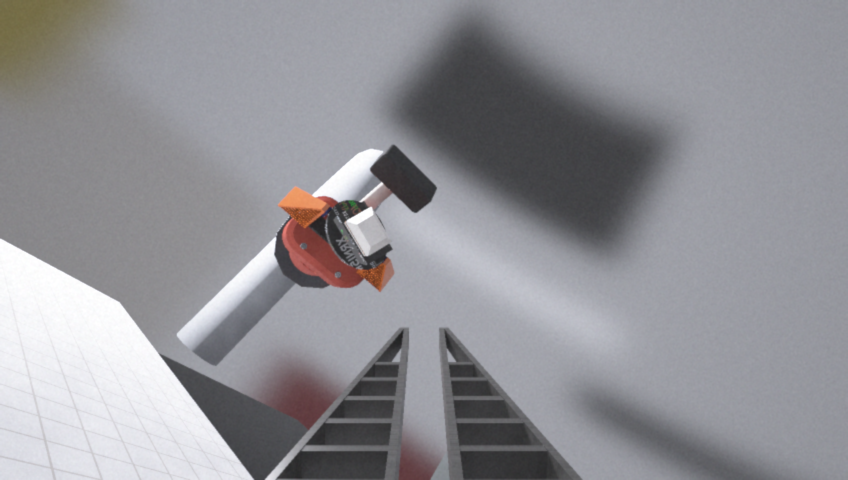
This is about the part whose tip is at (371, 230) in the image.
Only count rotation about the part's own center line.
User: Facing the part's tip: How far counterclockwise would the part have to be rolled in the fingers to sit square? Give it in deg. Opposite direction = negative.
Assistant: 18
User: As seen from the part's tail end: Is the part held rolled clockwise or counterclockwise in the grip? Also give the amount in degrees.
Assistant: 18° counterclockwise
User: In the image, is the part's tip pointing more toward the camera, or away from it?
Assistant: Toward
